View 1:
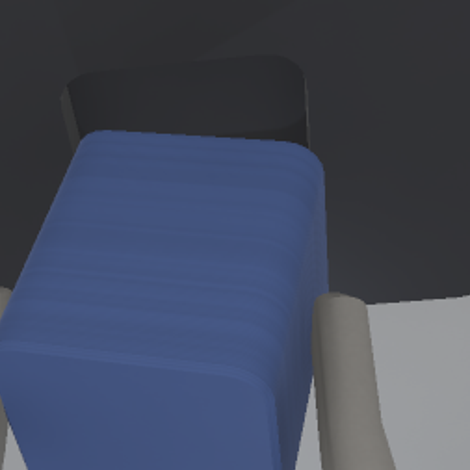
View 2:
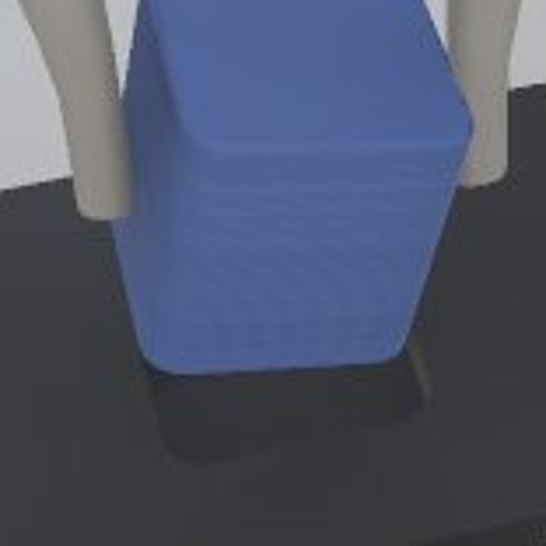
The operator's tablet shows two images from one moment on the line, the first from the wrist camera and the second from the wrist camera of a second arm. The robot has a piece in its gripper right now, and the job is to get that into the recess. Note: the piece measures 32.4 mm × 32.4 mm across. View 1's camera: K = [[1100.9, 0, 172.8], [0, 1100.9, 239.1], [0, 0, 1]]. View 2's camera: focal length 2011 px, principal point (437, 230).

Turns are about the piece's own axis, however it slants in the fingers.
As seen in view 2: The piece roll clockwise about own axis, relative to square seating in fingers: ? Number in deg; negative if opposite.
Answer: -8.3

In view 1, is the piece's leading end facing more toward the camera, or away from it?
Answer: away

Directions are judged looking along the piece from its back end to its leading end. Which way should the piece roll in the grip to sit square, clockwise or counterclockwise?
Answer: clockwise

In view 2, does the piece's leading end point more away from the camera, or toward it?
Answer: away
